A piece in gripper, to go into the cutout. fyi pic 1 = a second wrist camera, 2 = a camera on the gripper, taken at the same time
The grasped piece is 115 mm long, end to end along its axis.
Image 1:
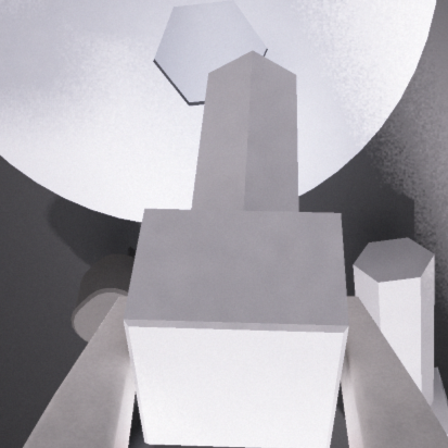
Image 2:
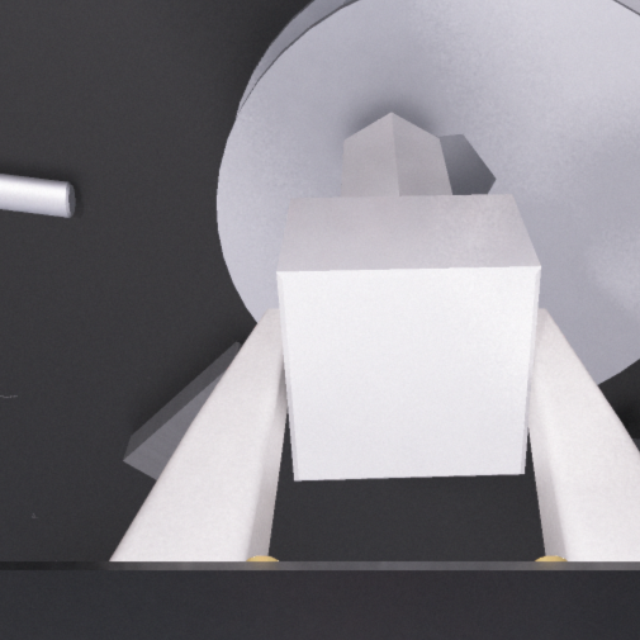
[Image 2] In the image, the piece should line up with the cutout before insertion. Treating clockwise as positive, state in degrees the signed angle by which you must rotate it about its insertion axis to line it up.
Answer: +24°

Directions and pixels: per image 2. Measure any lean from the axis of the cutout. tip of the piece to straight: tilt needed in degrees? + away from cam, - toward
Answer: -9°

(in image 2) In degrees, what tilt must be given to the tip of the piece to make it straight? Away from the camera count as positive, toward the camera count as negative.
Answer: -9°

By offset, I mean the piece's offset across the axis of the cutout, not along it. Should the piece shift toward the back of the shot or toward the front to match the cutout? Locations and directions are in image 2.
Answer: Toward the back

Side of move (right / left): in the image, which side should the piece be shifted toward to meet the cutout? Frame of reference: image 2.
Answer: Right

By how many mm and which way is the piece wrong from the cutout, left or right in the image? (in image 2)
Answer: 13 mm left

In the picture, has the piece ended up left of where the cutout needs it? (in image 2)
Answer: Yes

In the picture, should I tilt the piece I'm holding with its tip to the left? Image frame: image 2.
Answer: No
